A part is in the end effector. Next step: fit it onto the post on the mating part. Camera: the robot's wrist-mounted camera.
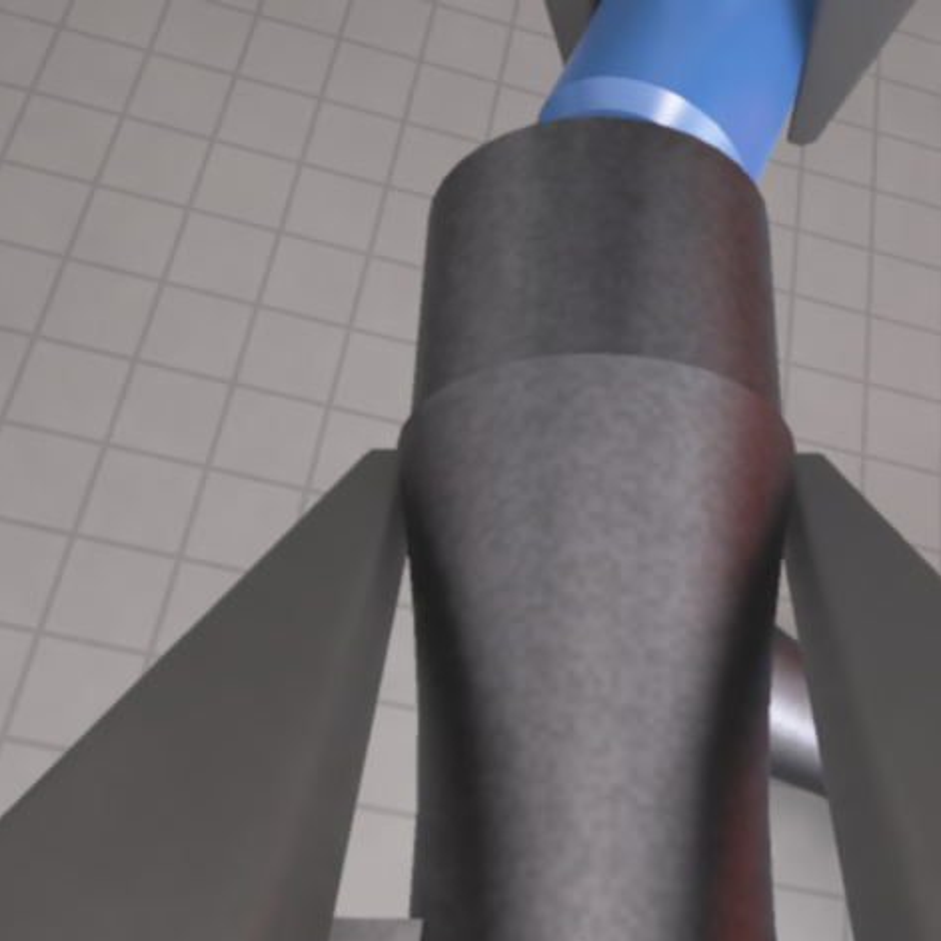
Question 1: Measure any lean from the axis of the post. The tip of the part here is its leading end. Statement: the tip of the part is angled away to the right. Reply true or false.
false
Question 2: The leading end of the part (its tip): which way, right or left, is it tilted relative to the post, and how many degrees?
Left, 20.5°
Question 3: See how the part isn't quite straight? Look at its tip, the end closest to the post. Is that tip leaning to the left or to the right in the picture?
Left
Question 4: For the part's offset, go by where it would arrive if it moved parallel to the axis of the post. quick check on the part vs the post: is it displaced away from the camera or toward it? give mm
toward the camera, 4 mm
